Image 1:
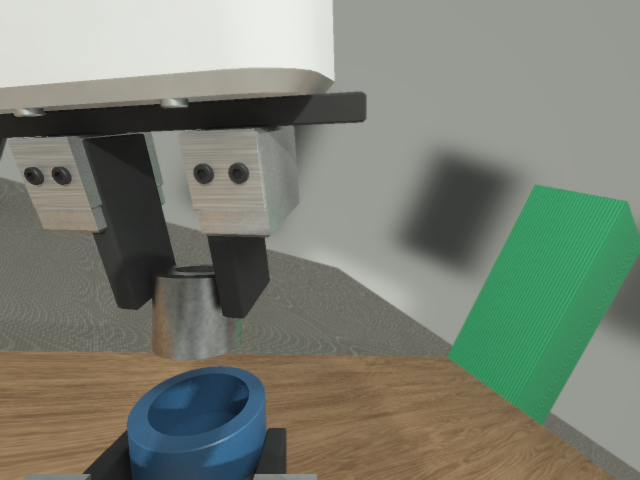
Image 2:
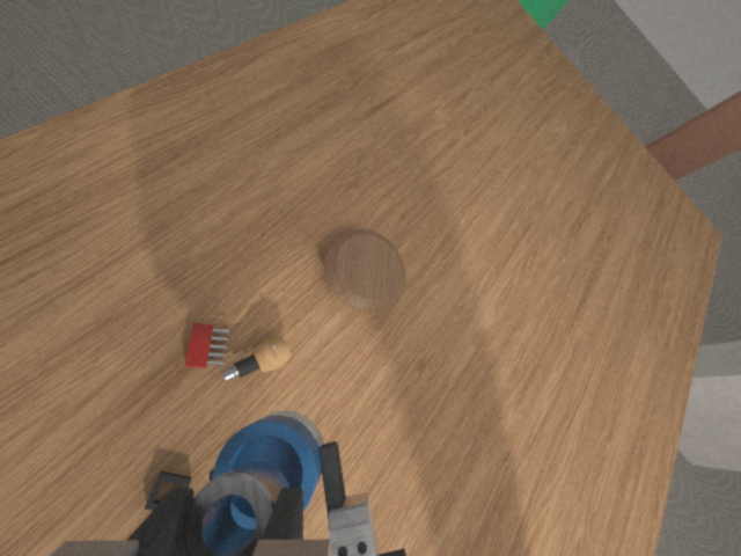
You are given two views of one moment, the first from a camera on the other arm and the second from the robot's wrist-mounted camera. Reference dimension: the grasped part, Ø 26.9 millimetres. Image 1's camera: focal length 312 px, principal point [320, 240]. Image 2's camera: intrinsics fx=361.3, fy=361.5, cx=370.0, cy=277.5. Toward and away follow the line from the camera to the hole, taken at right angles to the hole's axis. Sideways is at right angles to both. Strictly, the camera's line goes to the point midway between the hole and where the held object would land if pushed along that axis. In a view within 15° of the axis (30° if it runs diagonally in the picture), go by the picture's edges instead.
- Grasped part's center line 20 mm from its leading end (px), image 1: [200, 279]
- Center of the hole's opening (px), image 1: [201, 400]
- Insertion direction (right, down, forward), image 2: [-0.01, 0.22, 0.97]
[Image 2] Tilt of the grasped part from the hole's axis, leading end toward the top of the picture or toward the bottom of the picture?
Down
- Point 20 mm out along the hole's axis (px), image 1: [197, 344]
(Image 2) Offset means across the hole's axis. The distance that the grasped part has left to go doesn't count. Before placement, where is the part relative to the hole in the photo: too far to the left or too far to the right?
It's too far to the right.
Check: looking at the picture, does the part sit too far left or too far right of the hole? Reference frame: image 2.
Too far right
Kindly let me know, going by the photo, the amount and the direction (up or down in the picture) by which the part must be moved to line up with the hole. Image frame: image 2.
Up, 2.5 mm
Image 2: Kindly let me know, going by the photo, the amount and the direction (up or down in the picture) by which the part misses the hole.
Down, 2.5 mm
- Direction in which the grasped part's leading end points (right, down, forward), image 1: [-0.02, 1.00, 0.05]
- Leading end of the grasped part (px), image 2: [253, 503]
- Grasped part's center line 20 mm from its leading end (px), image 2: [233, 521]
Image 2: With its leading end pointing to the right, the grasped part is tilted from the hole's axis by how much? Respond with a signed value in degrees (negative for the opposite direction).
0
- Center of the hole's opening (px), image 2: [264, 476]
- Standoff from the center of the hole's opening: 22.3 mm
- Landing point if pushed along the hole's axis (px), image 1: [203, 405]
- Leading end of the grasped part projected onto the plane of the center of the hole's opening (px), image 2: [269, 482]
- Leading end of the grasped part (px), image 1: [199, 342]
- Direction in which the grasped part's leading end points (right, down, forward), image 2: [-0.01, 0.32, 0.95]
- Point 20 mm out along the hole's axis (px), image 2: [248, 493]
